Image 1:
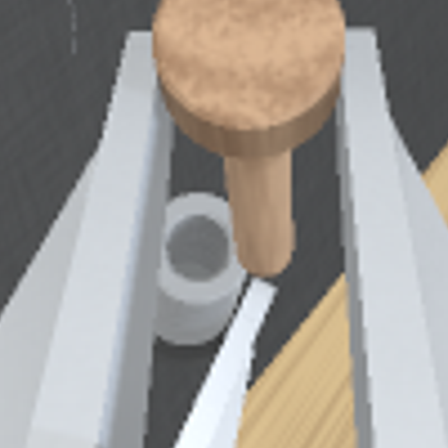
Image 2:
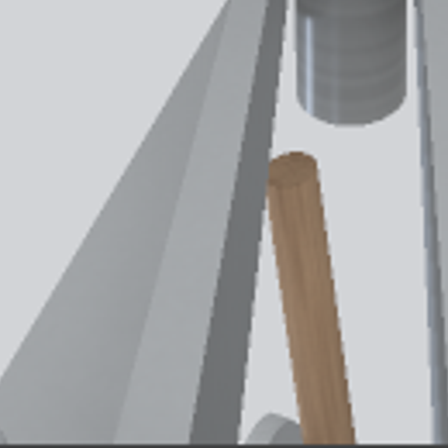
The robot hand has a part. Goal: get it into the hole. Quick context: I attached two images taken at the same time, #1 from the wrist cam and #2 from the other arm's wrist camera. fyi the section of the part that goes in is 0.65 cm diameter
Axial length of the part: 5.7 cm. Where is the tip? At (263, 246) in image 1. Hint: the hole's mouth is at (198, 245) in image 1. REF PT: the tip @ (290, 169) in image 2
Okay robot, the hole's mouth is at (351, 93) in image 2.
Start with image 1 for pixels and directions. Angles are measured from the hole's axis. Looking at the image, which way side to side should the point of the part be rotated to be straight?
Left
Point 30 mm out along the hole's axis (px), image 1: (216, 161)
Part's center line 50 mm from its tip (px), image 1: (250, 66)
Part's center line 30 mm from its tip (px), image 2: (321, 387)
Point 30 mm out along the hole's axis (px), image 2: (352, 311)
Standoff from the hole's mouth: 10.4 mm
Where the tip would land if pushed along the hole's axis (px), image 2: (288, 91)
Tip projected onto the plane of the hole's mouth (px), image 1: (254, 271)
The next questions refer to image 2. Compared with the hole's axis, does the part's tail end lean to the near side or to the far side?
Near side
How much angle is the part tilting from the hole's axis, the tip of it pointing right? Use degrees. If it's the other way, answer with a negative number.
-6
